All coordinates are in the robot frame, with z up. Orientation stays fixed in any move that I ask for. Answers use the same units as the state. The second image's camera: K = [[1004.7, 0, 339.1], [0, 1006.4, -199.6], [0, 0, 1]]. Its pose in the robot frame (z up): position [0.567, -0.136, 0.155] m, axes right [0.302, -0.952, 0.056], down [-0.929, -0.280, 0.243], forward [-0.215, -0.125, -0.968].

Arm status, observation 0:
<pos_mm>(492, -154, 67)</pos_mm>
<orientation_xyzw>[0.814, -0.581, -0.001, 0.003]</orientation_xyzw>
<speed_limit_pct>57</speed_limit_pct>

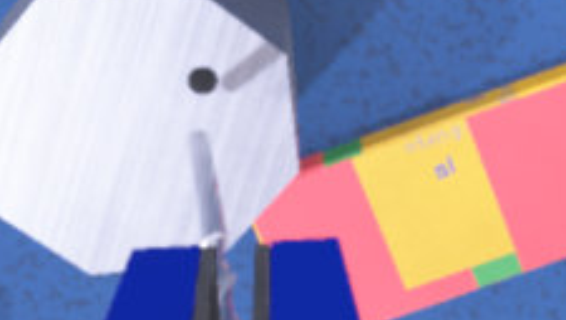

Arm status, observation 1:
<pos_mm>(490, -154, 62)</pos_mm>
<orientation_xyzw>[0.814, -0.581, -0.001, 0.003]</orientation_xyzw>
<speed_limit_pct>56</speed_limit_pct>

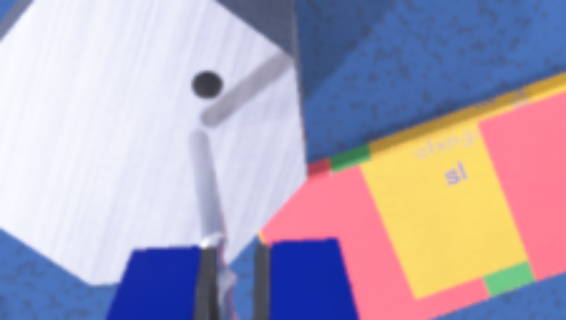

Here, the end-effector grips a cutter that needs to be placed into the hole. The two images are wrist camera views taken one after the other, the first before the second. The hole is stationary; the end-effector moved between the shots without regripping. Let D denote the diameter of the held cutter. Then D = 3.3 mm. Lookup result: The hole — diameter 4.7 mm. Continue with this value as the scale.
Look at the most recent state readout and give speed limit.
56%
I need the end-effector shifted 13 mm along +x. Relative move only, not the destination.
(13, 0, 0)
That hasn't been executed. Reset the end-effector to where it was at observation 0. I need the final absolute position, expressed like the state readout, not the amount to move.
(492, -154, 67)
